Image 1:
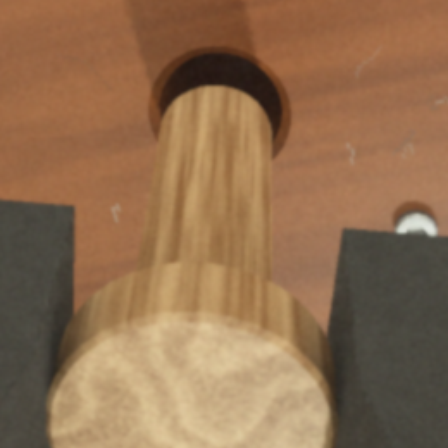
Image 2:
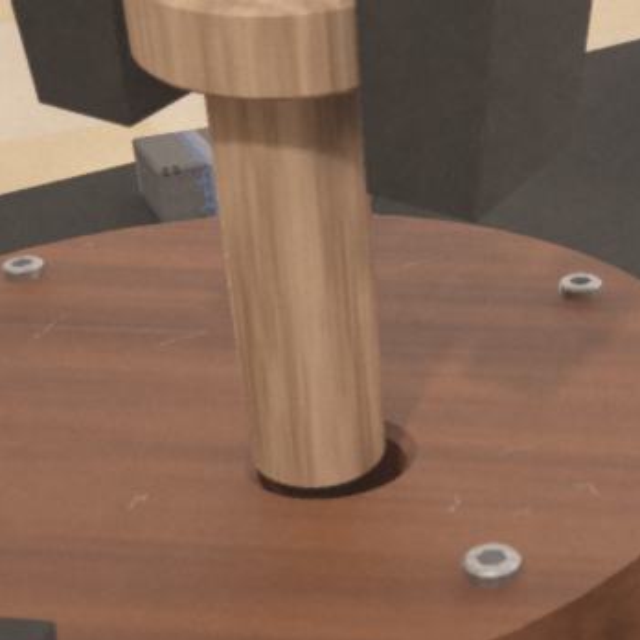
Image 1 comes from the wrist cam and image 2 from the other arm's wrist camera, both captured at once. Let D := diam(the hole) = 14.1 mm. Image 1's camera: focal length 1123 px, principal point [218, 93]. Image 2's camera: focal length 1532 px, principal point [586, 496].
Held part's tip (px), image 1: [215, 135]
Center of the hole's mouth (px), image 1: [219, 114]
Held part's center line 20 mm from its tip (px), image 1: [207, 238]
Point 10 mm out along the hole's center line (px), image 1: [206, 151]
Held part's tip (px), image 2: [317, 446]
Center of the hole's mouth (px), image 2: [330, 455]
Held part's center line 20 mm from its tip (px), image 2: [300, 256]
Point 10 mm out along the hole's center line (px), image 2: [319, 359]
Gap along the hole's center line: 1.9 mm
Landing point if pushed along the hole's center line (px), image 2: [320, 463]
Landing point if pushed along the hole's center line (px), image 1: [217, 128]
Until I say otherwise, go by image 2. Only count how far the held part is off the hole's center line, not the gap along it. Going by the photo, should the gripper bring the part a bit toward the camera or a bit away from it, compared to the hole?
A bit away from the camera, 1.4 mm.
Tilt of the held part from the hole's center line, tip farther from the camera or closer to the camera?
Farther
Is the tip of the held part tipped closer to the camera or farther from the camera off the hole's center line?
Farther
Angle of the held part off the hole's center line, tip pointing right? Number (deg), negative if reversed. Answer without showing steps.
-1
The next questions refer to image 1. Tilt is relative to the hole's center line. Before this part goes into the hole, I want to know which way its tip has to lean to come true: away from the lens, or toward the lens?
Away from the lens
